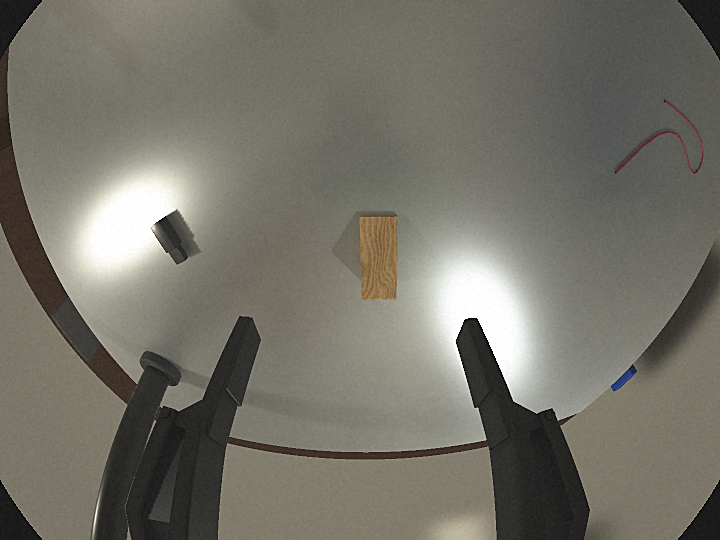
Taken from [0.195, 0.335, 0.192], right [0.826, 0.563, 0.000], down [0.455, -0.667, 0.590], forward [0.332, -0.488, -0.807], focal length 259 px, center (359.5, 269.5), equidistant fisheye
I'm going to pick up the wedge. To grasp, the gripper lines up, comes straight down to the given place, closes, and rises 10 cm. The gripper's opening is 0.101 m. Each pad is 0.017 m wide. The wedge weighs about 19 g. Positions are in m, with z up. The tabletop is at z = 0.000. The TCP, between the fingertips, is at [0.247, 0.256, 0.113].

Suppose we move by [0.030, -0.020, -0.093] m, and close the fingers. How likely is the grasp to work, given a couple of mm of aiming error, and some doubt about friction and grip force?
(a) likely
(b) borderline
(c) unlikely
b

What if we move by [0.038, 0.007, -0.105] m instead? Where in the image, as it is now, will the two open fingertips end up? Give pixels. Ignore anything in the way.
[341, 245] and [457, 247]

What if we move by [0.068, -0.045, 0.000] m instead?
[330, 399] and [469, 392]

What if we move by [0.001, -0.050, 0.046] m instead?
[216, 433] and [403, 449]

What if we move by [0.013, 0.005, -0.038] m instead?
[297, 285] and [460, 286]

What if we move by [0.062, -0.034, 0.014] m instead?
[330, 410] and [481, 401]

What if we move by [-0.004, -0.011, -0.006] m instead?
[247, 328] and [436, 331]

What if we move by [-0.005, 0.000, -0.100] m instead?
[289, 229] and [417, 230]

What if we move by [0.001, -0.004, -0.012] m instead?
[263, 317] and [450, 318]
